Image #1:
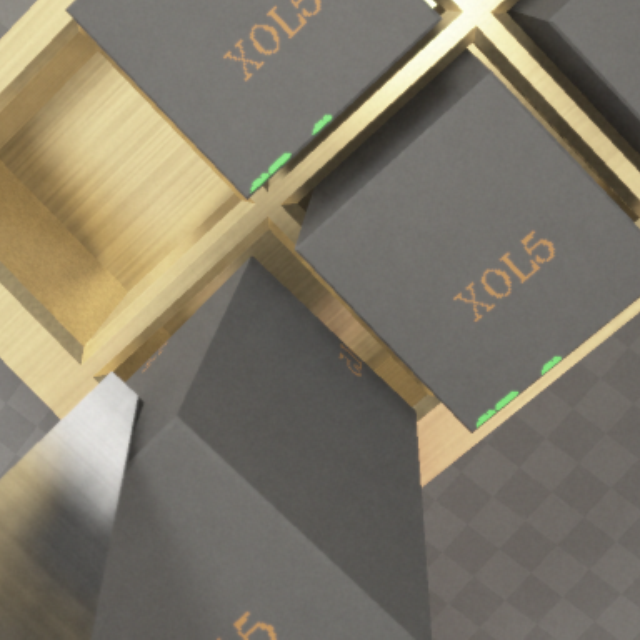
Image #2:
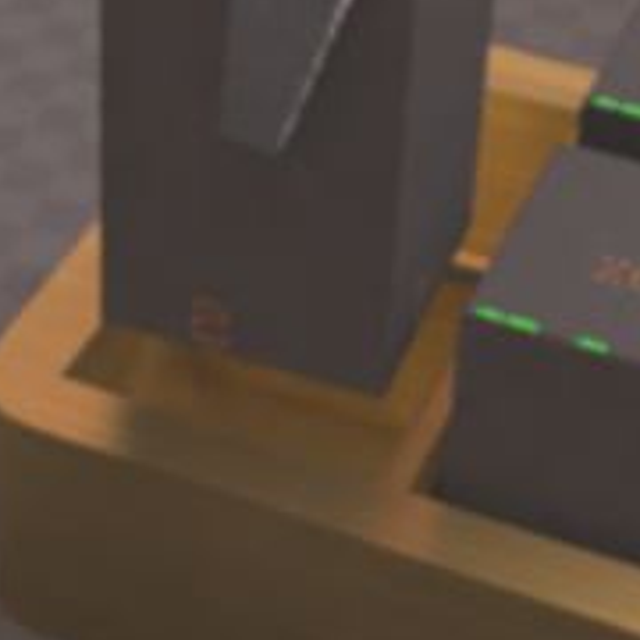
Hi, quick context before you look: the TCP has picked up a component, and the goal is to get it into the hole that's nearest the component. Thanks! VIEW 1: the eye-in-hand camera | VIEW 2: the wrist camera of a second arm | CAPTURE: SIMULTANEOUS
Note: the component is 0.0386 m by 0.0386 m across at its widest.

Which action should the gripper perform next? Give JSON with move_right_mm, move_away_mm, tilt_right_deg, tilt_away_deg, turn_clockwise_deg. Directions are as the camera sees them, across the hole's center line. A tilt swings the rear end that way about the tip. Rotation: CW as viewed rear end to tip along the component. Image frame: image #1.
{"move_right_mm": 0.4, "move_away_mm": 0.3, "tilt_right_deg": 0, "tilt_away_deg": 0, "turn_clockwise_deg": 3}
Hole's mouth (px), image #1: x=264, y=388
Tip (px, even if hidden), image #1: x=257, y=406
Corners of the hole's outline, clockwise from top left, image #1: x=107, y=378, x=267, y=231, x=428, y=399, x=262, y=536
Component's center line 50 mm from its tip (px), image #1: x=206, y=579
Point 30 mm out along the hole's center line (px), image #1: x=241, y=469
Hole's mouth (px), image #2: x=287, y=324
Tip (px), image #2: x=291, y=274
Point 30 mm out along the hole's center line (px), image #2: x=296, y=145
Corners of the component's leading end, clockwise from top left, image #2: x=213, y=164, x=466, y=229, x=380, y=400, x=105, y=322
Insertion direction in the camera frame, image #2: [-0.03, 0.85, 0.53]
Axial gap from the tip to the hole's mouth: 8.4 mm
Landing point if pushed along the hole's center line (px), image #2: x=288, y=322
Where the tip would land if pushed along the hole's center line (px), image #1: x=263, y=386
